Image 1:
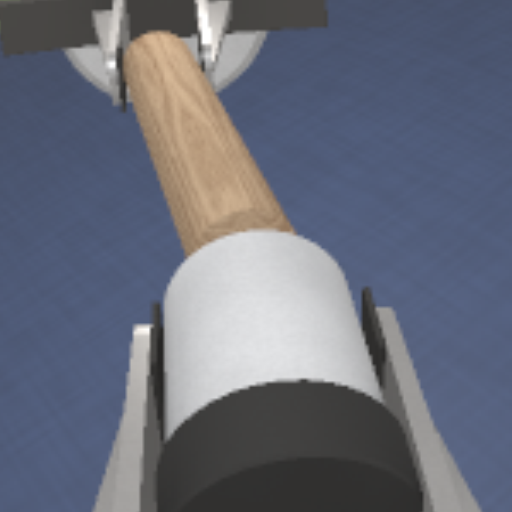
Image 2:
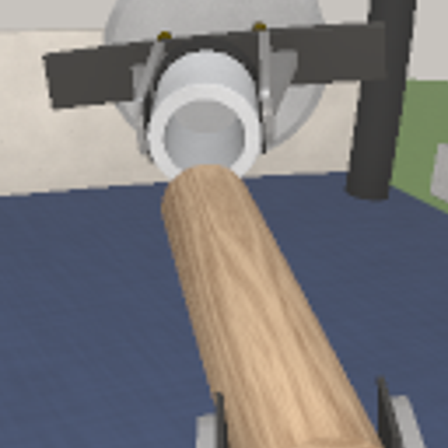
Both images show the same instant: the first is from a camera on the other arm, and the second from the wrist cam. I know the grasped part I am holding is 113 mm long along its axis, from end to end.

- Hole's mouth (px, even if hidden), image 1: [256, 309]
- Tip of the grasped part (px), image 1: [245, 257]
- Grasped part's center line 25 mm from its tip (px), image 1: [218, 198]
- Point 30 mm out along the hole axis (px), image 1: [242, 219]
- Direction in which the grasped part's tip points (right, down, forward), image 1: [0.24, 0.55, -0.80]
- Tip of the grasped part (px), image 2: [205, 205]
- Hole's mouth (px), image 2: [204, 138]
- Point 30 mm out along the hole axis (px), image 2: [202, 178]
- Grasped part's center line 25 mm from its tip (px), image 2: [222, 246]
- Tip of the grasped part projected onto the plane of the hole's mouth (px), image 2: [207, 165]
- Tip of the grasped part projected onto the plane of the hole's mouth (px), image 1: [259, 345]
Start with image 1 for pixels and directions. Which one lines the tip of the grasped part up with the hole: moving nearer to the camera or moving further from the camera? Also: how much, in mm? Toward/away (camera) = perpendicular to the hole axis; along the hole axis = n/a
8.0 mm nearer
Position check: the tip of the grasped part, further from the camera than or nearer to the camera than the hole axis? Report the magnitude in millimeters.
8.0 mm further
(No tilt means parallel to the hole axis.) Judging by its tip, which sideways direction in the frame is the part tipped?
Right
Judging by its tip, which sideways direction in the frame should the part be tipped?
Left
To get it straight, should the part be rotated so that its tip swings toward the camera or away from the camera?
Toward the camera
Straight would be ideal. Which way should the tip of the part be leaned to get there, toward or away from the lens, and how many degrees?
Toward the lens, 2°
